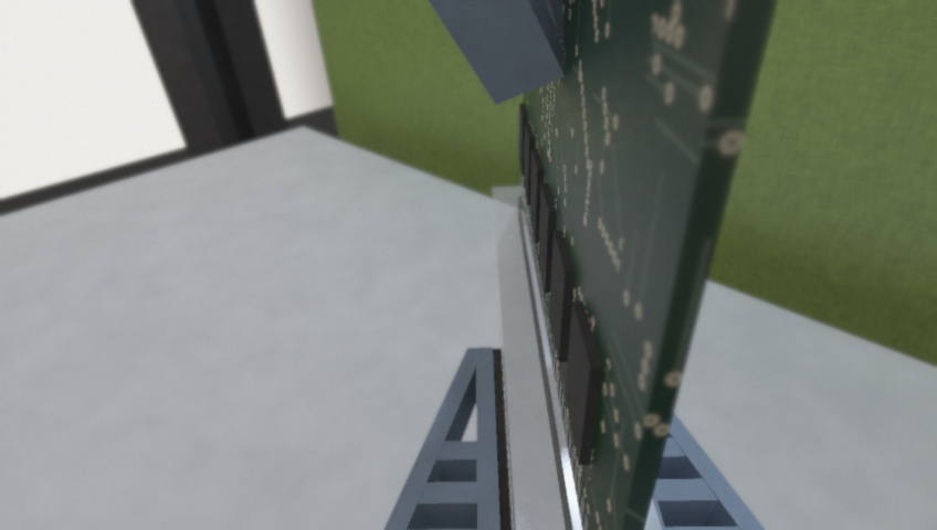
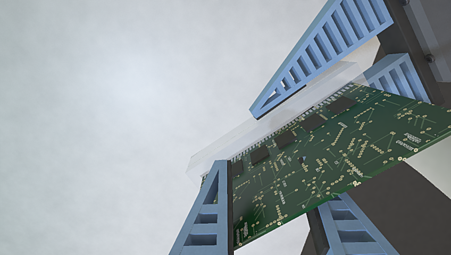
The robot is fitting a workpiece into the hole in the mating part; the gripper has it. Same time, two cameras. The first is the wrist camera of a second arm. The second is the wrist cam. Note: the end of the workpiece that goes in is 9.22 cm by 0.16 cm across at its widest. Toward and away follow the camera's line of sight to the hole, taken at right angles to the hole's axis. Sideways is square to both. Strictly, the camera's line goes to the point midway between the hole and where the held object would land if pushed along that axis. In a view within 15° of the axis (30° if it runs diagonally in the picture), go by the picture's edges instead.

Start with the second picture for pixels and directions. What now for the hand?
It's lined up and straight, so slide it straight in.
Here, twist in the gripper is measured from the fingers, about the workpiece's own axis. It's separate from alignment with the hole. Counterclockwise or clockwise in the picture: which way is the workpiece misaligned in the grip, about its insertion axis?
counterclockwise
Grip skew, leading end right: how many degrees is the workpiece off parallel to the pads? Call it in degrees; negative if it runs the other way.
0
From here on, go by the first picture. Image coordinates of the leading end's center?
[547, 312]
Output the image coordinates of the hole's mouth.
[548, 317]
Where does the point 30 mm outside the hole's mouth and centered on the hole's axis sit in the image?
[557, 141]
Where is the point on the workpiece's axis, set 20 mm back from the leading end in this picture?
[553, 201]
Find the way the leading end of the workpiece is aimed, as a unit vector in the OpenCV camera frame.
[0.05, 0.84, 0.54]
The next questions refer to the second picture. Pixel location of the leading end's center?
[273, 134]
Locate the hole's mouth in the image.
[272, 133]
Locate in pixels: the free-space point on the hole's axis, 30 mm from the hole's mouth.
[283, 156]
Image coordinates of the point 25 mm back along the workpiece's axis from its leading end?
[282, 152]
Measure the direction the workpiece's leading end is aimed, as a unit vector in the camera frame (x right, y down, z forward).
[0.03, -0.31, 0.95]
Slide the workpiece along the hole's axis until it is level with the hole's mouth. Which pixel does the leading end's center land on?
[272, 133]
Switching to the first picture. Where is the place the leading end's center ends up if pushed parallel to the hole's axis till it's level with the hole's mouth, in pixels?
[547, 318]
